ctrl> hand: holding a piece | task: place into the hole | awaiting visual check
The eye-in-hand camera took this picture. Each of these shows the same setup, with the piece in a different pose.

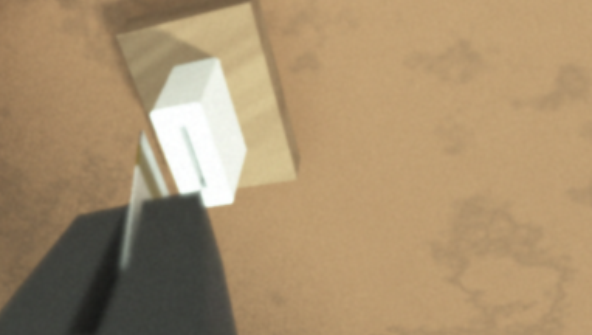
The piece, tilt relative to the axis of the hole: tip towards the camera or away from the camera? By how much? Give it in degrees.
away, 7 degrees
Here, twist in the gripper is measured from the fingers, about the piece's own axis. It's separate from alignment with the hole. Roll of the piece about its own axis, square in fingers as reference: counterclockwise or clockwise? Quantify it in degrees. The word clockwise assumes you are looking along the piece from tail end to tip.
counterclockwise, 3 degrees
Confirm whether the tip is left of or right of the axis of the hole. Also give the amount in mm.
left, 6 mm
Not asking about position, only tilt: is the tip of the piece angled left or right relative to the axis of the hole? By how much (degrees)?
left, 10 degrees
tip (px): (155, 164)
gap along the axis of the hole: 15 mm

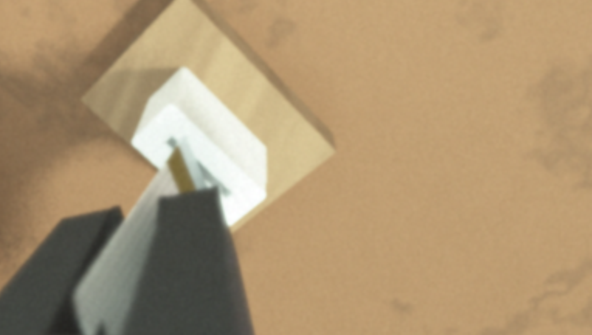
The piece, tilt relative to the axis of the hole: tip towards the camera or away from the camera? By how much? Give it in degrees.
towards, 2 degrees
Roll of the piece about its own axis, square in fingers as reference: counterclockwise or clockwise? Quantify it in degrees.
counterclockwise, 7 degrees
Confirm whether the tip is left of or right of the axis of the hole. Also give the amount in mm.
0 mm
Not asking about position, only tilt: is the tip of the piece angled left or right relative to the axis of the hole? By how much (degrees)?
right, 9 degrees
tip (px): (199, 170)
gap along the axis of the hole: 1 mm

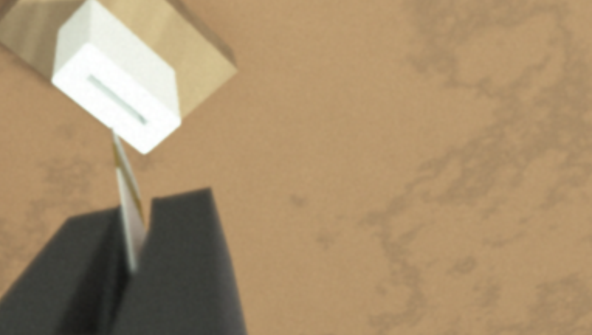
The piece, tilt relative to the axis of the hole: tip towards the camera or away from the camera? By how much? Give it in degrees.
towards, 1 degree
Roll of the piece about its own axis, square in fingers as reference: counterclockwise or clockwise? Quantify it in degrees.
0 degrees
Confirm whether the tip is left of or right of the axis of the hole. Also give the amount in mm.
right, 1 mm
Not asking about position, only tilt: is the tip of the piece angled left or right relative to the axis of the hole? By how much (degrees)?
left, 5 degrees
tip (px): (124, 157)
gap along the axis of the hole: 14 mm

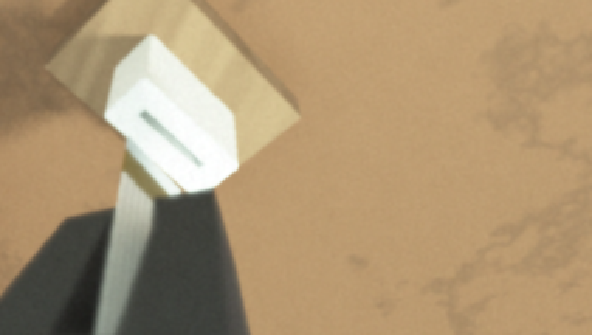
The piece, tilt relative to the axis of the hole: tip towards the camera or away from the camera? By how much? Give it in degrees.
0 degrees
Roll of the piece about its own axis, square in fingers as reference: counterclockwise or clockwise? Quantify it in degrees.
counterclockwise, 23 degrees
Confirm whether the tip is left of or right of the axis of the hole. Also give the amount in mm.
left, 3 mm
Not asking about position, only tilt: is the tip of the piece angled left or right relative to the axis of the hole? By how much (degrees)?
0 degrees
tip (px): (154, 164)
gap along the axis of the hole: 3 mm

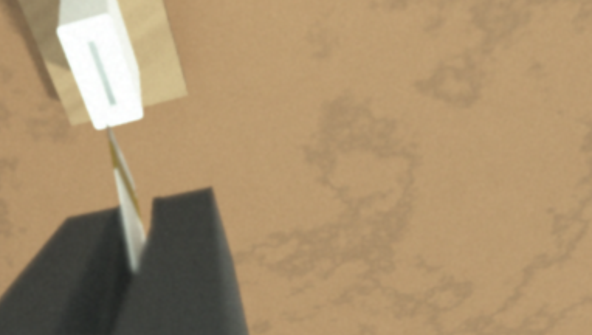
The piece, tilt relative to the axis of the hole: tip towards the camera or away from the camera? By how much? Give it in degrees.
towards, 4 degrees
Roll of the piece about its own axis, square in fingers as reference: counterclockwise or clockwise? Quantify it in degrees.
clockwise, 1 degree
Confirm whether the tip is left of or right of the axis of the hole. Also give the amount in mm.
right, 3 mm
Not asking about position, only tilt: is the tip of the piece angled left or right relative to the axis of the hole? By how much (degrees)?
left, 6 degrees
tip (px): (119, 153)
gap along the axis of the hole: 24 mm

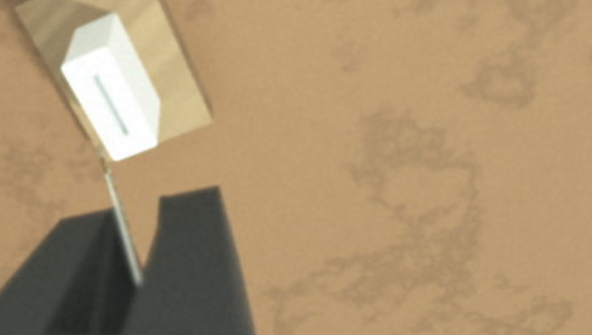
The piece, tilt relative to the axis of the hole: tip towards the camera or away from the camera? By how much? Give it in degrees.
away, 9 degrees
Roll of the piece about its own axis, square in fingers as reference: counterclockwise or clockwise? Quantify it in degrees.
0 degrees
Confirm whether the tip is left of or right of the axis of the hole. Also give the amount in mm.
right, 2 mm
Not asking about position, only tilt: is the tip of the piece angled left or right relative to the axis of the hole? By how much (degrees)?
left, 12 degrees
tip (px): (111, 179)
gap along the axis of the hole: 24 mm

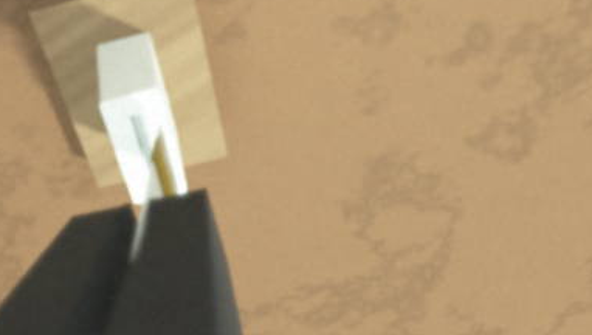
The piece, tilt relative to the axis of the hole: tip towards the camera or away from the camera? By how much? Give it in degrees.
away, 4 degrees
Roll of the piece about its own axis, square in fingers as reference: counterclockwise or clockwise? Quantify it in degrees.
clockwise, 3 degrees
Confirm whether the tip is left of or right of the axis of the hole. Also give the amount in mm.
right, 3 mm
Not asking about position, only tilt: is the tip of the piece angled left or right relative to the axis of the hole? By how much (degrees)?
right, 11 degrees
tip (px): (168, 156)
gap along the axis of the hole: 4 mm

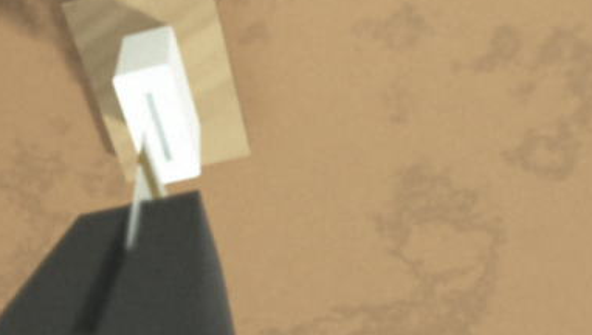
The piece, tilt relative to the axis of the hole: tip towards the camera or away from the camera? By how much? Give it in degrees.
0 degrees
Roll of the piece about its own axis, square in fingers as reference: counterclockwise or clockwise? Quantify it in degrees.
0 degrees
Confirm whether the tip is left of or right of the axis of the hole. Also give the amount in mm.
0 mm
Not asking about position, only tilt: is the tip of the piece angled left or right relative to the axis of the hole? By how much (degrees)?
0 degrees
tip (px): (155, 164)
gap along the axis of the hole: 11 mm
